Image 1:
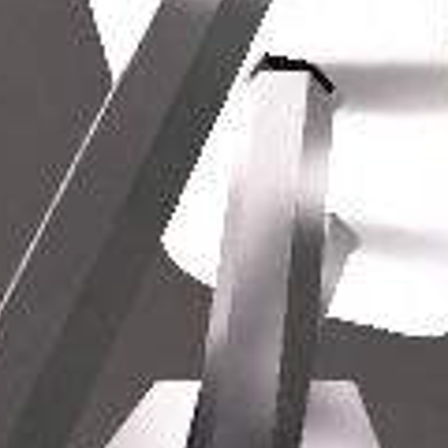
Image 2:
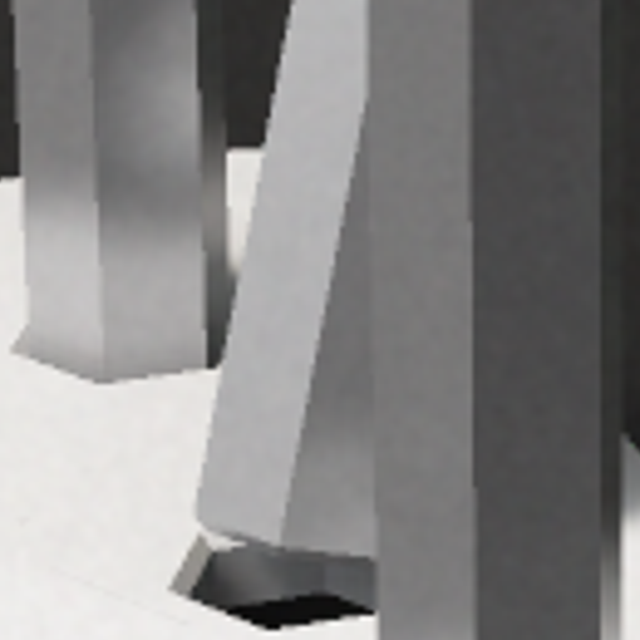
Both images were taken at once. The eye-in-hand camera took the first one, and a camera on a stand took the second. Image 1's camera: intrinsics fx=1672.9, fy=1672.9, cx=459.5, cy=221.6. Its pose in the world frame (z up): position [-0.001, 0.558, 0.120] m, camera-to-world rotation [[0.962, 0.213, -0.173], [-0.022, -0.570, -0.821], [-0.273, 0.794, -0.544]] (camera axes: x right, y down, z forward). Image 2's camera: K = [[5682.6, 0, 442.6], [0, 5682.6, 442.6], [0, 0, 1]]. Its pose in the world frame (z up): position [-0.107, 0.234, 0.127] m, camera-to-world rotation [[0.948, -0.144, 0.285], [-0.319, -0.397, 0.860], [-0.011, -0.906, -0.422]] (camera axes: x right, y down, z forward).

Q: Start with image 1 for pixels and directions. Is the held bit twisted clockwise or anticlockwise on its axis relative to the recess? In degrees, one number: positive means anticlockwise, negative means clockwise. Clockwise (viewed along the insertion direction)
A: 0

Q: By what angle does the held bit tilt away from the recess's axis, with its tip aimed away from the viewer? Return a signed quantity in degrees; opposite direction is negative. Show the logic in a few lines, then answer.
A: If it were straight, the held bit would be seen about 55° from end-on
It's seen about 41° from end-on
Its back end leans 55 - 41 = 14° toward the viewer, so its tip points away from the viewer
Answer: +14

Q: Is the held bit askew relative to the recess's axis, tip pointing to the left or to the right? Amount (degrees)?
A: left, 11°

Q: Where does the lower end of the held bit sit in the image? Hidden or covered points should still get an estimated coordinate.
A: x=288, y=98

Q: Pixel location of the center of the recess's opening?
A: x=292, y=88

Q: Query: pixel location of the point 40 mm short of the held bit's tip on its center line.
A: x=252, y=424

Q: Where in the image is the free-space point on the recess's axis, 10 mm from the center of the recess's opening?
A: x=257, y=167

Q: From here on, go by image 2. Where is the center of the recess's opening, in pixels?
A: x=298, y=570

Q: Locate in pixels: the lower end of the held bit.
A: x=298, y=541

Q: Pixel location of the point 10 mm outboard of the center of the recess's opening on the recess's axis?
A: x=293, y=343

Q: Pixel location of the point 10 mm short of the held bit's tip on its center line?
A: x=345, y=300

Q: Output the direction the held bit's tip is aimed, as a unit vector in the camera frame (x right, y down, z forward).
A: [-0.19, 0.97, 0.17]

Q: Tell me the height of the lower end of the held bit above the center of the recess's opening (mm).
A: 1.3 mm

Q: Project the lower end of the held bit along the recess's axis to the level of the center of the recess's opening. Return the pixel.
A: x=298, y=570

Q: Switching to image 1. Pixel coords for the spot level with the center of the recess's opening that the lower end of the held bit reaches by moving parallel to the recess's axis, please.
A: x=292, y=88
